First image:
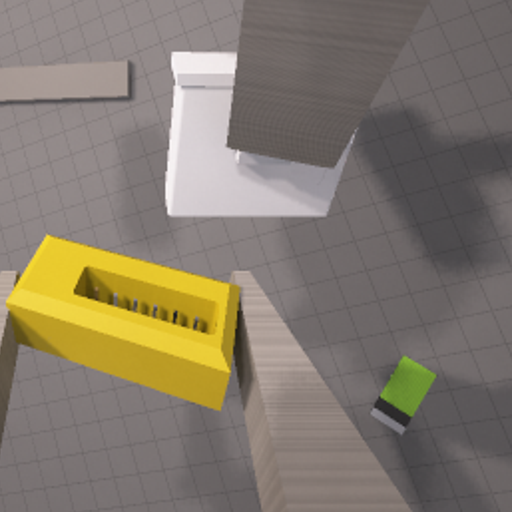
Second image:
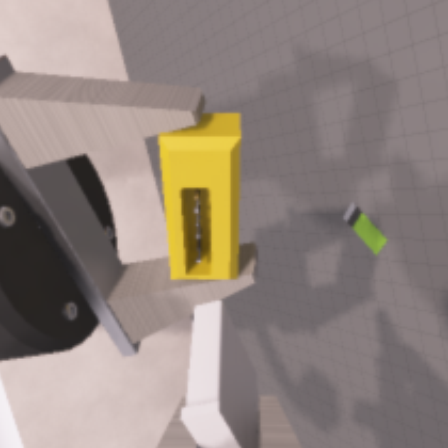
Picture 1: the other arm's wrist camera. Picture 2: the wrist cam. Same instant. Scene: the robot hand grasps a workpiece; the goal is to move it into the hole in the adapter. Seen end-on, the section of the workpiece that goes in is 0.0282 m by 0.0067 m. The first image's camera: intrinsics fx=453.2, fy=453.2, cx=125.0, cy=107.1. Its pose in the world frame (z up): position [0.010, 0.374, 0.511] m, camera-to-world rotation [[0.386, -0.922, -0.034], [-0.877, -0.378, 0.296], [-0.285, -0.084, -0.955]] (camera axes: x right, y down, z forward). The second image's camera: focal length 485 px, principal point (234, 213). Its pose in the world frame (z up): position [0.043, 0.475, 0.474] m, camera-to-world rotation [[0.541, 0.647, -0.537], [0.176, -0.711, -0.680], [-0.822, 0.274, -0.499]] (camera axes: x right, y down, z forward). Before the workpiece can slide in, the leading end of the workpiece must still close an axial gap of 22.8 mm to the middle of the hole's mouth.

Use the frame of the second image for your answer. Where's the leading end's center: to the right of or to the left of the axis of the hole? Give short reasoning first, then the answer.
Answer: Leading end at (227, 341), hole at (197, 234)
Gap along the axis ≈ 22.8 mm
Pushed straight in, it lands at (228, 277)
Its miss has a component of 33.4 px to the right
Scale that way ≈ 3.69 px/mm
Offset = 33.4 / 3.69 = 9.1 mm
So: right
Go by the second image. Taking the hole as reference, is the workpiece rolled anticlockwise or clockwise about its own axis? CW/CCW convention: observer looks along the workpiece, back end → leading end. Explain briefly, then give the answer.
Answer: Across its leading end, its midline runs from (214, 344) to (240, 338)
Matched to the hole, that would run from (213, 341) to (241, 341)
So it's rolled about 19° anticlockwise
So: anticlockwise
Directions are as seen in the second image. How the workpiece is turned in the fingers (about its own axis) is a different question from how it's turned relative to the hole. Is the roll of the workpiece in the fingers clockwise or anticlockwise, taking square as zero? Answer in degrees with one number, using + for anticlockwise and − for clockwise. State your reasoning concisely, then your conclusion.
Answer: Across its leading end, its midline runs from (214, 344) to (240, 338)
Square in the fingers, that would run from (213, 341) to (241, 341)
So it's rolled about 19° anticlockwise
So: 19
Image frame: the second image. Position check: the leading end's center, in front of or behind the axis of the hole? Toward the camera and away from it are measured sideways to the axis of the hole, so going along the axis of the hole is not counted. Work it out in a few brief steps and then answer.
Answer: The second image: leading end at (227, 341), hole at (197, 234)
The first image: leading end at (243, 204), hole at (145, 298)
Let g be the gap along the axis, d the offset away from the second image's camera, and s the offset to the right in the second image
s ≈ 9.1 mm
In the second image it looks 25.1 mm out along the axis: 0.61 g + 0.79 d - 0.05 s = 25.1
In the first image it looks 16.4 mm across the axis (right is positive): 0.97 d + 0.25 s = 16.4
Solving: g = 23.0 mm, d = 14.6 mm
So: behind
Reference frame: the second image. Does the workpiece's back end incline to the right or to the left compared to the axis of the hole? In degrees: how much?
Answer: 0°
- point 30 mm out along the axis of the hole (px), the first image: (154, 184)
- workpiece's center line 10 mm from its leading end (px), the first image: (253, 160)
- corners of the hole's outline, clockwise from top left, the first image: (85, 265), (220, 302), (215, 336), (71, 293)
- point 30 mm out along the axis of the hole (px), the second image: (188, 321)
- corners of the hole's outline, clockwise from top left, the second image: (180, 187), (210, 187), (212, 275), (185, 275)
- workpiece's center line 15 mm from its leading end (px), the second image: (226, 396)
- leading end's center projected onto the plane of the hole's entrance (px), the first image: (225, 285)
